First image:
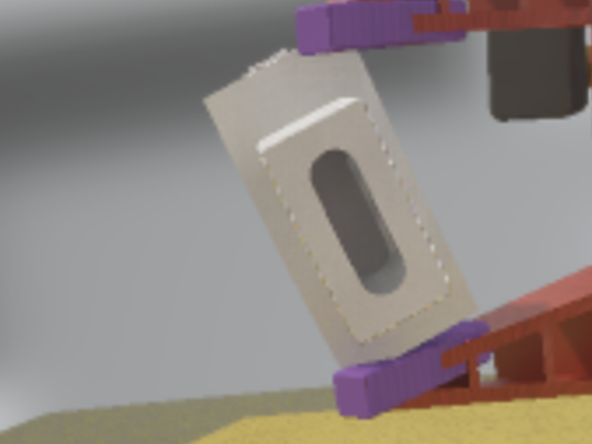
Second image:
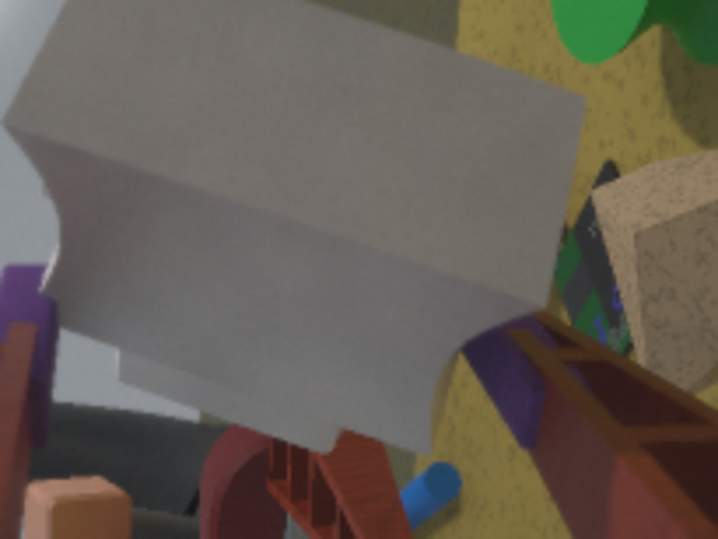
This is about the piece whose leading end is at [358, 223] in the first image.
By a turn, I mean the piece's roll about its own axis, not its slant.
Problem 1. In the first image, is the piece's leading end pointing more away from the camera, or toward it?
Toward
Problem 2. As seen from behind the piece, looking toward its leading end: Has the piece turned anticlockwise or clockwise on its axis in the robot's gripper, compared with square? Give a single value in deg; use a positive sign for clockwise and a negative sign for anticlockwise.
20
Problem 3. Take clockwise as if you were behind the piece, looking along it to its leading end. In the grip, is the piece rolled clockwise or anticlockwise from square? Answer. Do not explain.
Clockwise
